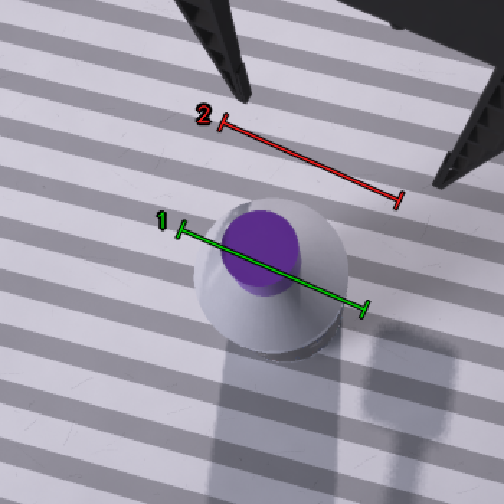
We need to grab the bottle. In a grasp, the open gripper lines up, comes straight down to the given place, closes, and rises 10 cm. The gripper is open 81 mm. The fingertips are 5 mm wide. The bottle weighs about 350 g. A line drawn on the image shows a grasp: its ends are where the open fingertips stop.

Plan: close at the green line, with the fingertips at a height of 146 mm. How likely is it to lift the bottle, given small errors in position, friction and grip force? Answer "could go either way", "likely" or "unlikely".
likely
